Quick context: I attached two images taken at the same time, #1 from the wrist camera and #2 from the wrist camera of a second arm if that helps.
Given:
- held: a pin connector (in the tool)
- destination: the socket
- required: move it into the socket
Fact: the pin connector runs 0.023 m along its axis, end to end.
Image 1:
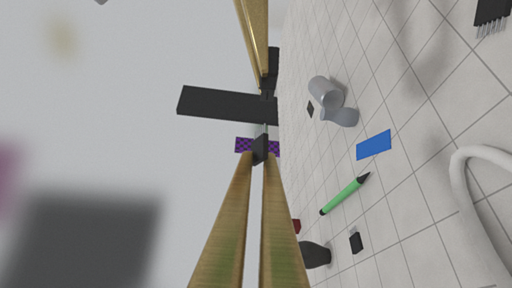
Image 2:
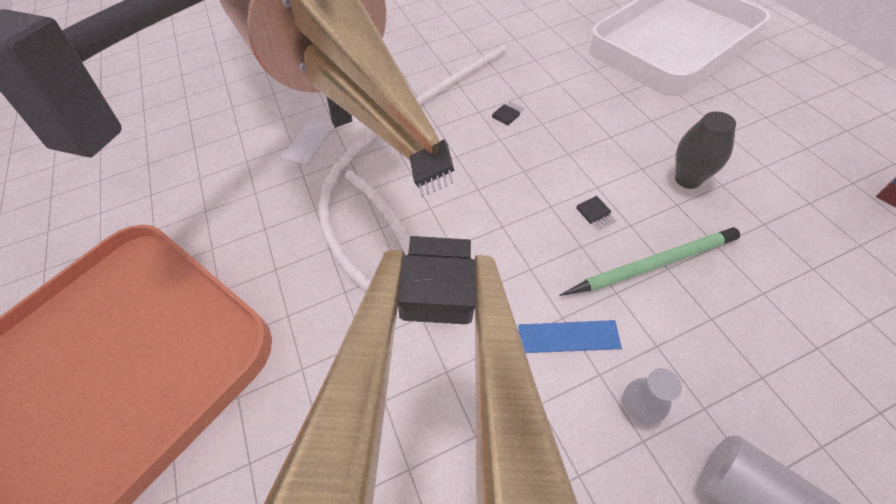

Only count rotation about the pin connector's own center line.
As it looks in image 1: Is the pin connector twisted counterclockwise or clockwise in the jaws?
Clockwise
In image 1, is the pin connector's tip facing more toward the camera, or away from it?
Away
